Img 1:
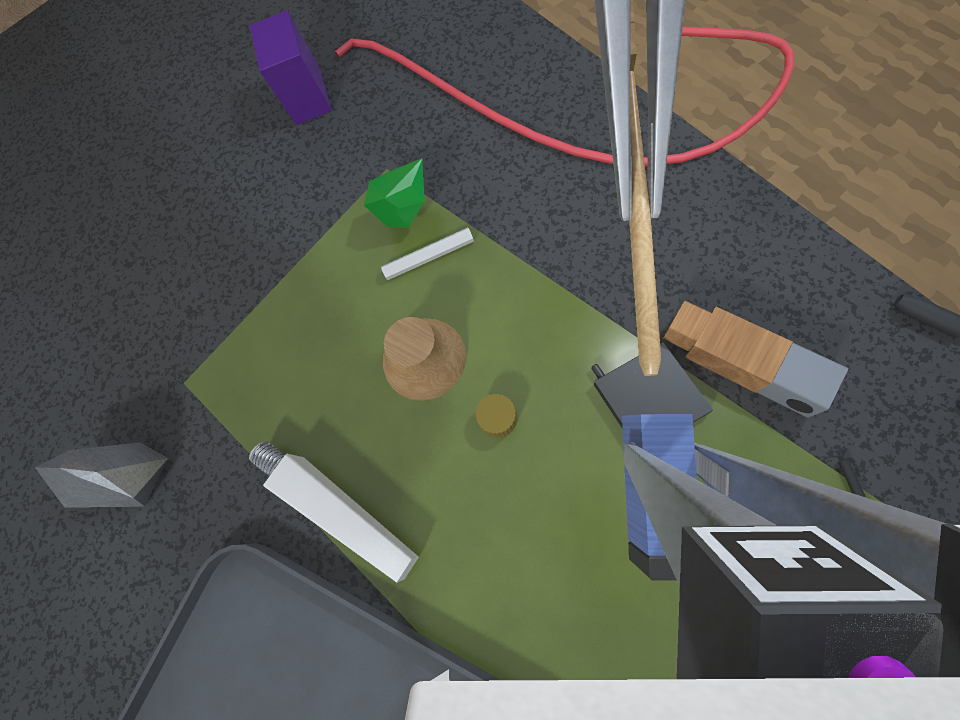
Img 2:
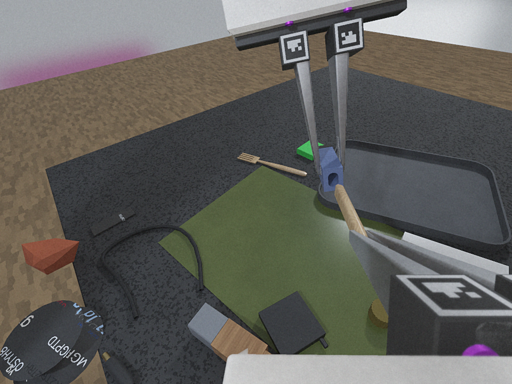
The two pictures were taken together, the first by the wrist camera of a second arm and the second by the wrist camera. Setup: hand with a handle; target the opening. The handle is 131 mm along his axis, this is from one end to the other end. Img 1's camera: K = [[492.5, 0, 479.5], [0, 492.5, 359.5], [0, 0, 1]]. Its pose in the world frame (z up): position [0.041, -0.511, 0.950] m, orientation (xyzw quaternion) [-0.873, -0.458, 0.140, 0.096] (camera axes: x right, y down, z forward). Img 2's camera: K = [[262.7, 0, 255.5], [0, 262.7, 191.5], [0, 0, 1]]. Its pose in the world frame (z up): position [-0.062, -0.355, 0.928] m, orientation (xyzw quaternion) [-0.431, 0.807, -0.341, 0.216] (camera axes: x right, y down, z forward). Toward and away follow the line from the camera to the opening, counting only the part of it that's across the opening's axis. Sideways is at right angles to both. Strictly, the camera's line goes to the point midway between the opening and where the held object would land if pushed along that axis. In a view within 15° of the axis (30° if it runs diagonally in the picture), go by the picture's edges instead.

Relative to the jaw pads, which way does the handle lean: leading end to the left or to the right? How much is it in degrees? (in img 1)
0 degrees
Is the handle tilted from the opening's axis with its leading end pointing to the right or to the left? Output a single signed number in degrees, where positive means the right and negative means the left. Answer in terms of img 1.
1
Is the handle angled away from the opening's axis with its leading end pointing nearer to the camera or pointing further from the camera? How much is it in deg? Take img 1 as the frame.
1 degree further
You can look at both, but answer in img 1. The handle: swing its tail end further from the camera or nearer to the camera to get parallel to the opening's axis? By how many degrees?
1 degree further
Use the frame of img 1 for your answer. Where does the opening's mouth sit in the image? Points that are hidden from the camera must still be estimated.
(654, 414)
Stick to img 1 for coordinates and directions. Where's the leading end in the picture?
(651, 374)
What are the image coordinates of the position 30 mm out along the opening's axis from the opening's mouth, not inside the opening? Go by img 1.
(648, 311)
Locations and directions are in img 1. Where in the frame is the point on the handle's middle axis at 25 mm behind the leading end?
(644, 290)
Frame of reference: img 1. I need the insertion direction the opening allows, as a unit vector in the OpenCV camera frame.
[0.01, 0.99, -0.13]
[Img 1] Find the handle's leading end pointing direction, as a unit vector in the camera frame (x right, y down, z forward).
[0.03, 0.99, -0.12]
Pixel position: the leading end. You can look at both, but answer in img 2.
(337, 188)
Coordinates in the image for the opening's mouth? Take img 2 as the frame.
(333, 179)
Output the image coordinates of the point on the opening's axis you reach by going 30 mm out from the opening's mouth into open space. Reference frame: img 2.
(343, 204)
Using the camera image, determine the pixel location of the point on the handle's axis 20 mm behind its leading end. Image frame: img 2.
(345, 205)
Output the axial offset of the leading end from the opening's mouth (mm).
11.4
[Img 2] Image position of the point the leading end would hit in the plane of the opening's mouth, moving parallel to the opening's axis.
(334, 179)
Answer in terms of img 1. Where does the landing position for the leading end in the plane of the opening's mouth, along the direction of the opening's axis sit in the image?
(653, 414)
